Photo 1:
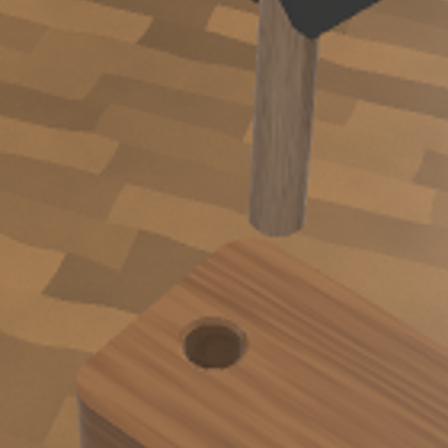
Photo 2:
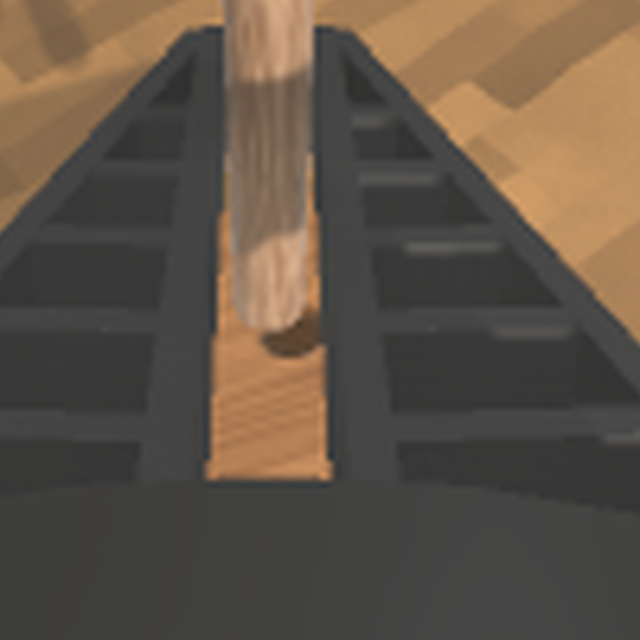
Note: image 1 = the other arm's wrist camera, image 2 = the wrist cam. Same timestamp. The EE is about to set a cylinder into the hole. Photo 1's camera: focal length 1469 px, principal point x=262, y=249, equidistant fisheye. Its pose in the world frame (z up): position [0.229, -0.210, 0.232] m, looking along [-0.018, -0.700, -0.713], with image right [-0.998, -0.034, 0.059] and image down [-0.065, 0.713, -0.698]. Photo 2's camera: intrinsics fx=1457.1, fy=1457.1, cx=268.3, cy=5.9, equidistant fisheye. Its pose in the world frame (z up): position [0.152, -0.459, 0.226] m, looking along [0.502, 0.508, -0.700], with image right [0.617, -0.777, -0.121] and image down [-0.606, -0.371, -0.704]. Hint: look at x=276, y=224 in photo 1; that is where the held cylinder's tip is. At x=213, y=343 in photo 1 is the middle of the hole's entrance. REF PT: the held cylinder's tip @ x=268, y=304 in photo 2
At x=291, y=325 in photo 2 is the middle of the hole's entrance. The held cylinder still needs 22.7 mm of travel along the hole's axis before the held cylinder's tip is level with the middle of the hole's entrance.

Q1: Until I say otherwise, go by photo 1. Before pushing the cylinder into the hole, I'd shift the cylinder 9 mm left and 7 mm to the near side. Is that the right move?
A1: Not yet. Swing the cylinder's upper end 8° to the near side, pivoting on its lower end. Then make that move, and push it straight in.
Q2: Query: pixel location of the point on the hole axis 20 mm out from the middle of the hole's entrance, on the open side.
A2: x=217, y=261
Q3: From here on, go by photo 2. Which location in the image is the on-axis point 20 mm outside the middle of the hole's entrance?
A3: x=275, y=247
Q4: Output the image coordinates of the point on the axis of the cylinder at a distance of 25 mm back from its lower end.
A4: x=268, y=200
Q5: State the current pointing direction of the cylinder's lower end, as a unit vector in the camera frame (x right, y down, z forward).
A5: [0.00, 0.65, 0.76]
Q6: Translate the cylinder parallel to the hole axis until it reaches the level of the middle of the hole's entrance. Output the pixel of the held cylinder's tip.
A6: x=287, y=389
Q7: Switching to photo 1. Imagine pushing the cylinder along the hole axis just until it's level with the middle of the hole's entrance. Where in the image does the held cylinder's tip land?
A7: x=267, y=318
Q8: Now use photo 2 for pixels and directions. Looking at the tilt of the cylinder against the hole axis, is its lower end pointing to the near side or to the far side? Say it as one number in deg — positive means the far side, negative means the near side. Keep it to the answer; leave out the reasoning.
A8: 5
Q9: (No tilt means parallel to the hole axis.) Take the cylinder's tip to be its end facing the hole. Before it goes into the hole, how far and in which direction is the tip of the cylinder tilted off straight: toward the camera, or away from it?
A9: 5° away from the camera
